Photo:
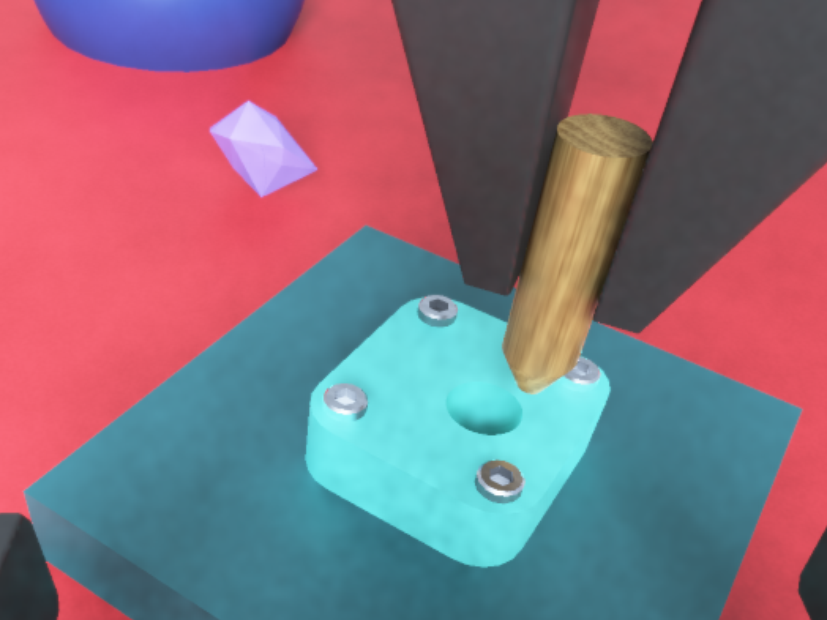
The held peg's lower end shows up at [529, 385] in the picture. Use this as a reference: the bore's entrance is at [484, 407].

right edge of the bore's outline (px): [522, 418]
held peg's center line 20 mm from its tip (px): [567, 260]
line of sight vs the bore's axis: 49 degrees
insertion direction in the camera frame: [-0.08, 0.69, 0.72]
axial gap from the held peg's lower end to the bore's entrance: 0.0063 m
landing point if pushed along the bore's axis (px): [518, 418]

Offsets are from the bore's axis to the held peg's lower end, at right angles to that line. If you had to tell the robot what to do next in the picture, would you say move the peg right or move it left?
I'd say move it left.
